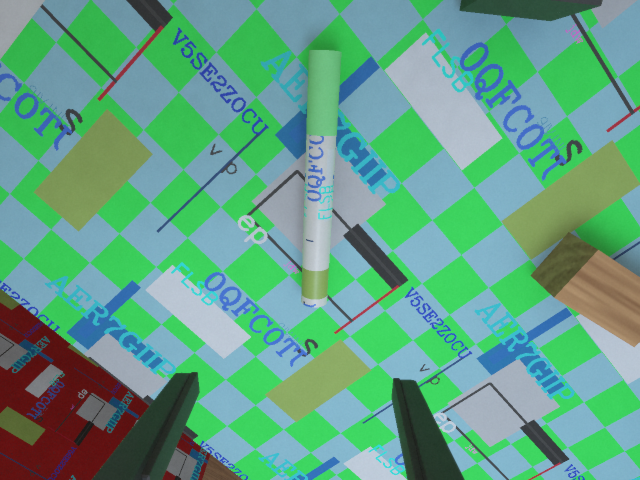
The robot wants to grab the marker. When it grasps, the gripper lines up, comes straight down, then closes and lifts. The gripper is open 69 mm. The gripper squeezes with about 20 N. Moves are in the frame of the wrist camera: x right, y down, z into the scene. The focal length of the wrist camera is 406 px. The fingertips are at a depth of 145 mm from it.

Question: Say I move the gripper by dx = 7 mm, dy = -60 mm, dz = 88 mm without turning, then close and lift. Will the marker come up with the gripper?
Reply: Yes

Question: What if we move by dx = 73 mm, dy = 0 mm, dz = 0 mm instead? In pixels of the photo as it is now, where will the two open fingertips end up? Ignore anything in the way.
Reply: [402, 381] and [596, 387]

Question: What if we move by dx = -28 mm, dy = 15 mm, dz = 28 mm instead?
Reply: [152, 393] and [313, 398]

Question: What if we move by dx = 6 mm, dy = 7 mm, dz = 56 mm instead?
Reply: [245, 356] and [384, 360]

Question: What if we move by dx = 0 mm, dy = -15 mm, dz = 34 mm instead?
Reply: [222, 320] and [378, 325]

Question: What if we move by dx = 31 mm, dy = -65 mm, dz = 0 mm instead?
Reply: [285, 201] and [478, 205]

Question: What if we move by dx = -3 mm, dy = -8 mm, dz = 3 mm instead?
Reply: [192, 358] and [382, 364]

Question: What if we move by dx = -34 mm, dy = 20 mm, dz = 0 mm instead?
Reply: [105, 437] and [297, 444]

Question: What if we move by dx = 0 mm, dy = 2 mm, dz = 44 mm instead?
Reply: [227, 352] and [375, 356]
